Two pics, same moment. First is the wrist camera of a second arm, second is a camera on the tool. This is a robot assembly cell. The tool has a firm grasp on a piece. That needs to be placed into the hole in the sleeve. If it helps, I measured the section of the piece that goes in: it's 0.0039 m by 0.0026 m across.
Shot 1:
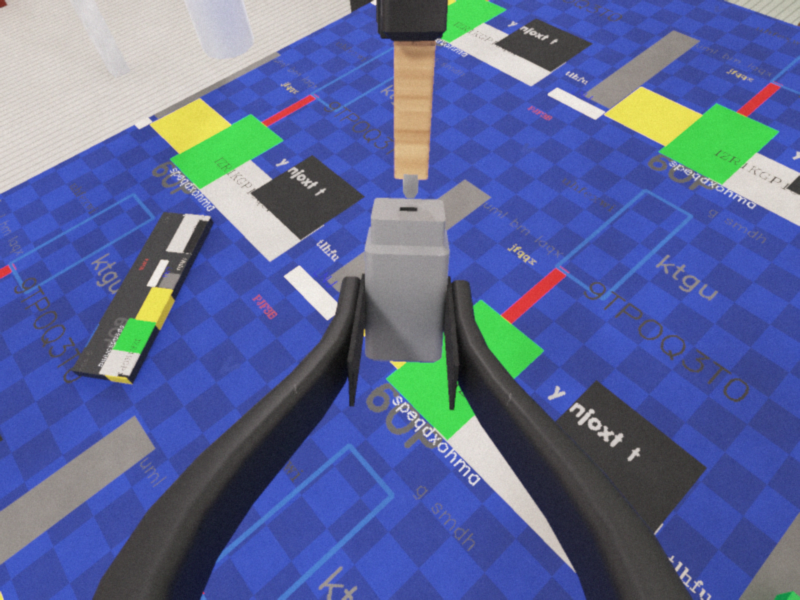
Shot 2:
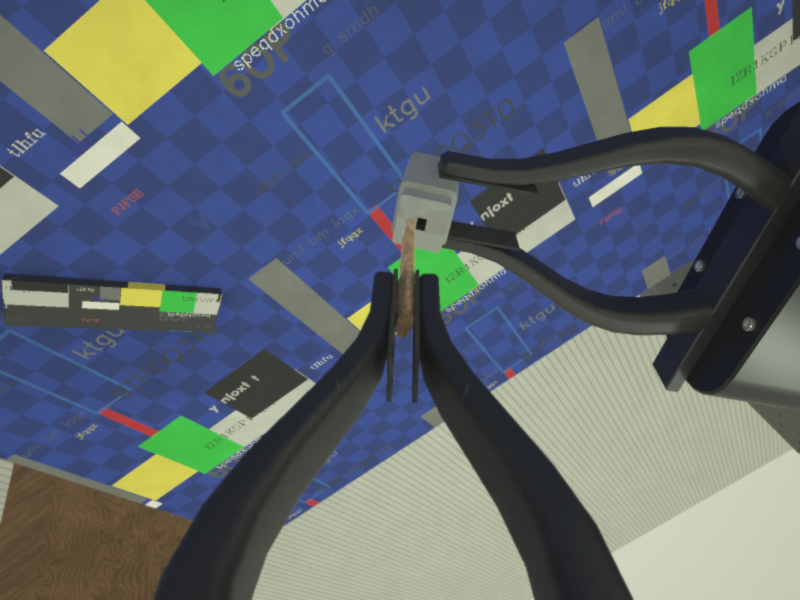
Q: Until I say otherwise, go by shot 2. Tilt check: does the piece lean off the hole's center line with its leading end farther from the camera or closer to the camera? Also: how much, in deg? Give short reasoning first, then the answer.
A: Leading end at [408, 222]
50 mm back along its center line: [405, 312]
If it were straight, that would be at [384, 307]
The difference has a component of 0.6 px farther from the camera
At about 3.31 px/mm, that's 0.6 / 3.31 = 0.2 mm
Its tail end leans asin(0.2 / 50) = 0° that way
Answer: 0°
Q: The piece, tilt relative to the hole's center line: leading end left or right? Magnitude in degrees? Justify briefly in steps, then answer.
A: Leading end at [408, 222]
50 mm back along its center line: [405, 312]
If it were straight, that would be at [384, 307]
The difference has a component of 21.2 px right
At about 4.03 px/mm, that's 21.2 / 4.03 = 5.3 mm
Its tail end leans asin(5.3 / 50) = 6° that way, so its leading end points left
Answer: 6° left
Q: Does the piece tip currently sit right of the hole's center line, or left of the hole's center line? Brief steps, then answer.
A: Leading end at [408, 222], hole at [421, 224]
Gap along the axis ≈ 1.8 mm
Pushed straight in, it lands at [409, 220]
Its miss has a component of 12.6 px left
Scale that way ≈ 3.04 px/mm
Offset = 12.6 / 3.04 = 4.1 mm
Answer: Left
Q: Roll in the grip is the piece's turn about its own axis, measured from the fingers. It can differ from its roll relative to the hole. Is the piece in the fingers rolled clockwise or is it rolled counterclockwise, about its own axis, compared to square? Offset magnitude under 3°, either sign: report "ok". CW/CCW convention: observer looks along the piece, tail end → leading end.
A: Clockwise
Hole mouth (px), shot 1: [408, 209]
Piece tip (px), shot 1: [410, 197]
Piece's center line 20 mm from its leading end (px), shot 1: [412, 118]
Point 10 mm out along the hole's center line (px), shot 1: [409, 169]
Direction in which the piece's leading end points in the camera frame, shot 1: [-0.01, 0.84, 0.55]
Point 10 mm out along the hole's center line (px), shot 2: [418, 237]
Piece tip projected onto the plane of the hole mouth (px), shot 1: [410, 203]
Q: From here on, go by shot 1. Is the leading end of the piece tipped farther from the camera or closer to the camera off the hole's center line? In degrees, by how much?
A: 6° farther
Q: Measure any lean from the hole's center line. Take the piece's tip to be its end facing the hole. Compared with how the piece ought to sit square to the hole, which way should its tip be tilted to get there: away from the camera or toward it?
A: Toward it
